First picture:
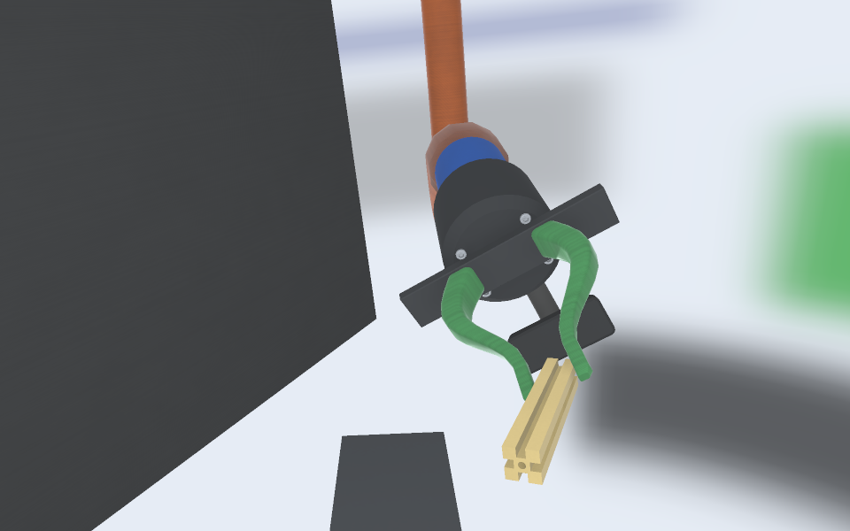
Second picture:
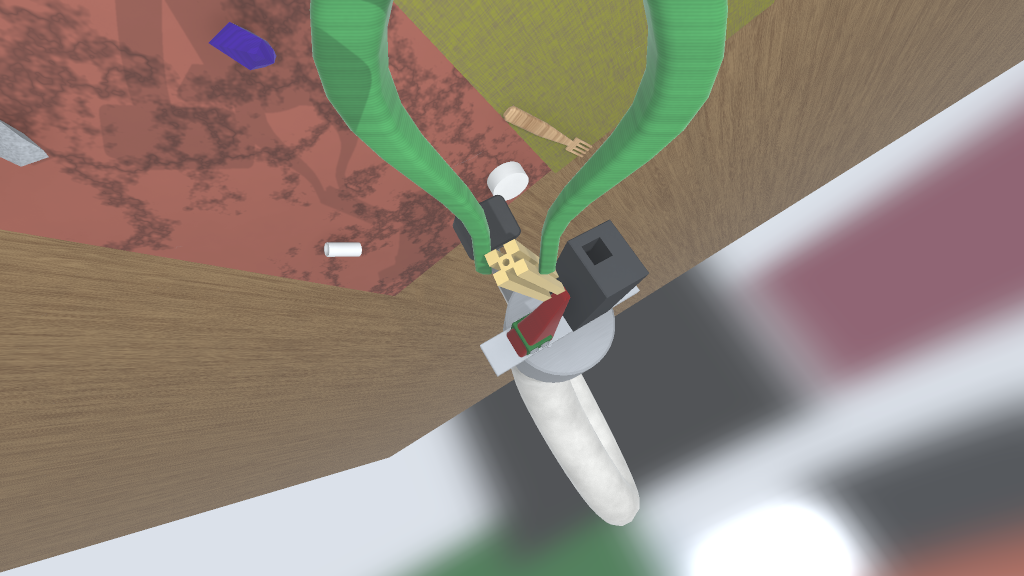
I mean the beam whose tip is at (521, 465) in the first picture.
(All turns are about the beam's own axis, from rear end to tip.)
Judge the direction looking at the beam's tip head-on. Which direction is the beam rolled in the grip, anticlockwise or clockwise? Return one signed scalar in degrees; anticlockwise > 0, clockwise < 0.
-24.5
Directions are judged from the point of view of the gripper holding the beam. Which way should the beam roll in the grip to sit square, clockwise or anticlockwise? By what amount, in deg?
Clockwise, 24.5°
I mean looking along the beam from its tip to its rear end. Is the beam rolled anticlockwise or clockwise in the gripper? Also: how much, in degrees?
Clockwise, 24.5°
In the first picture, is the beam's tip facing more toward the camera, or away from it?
Toward
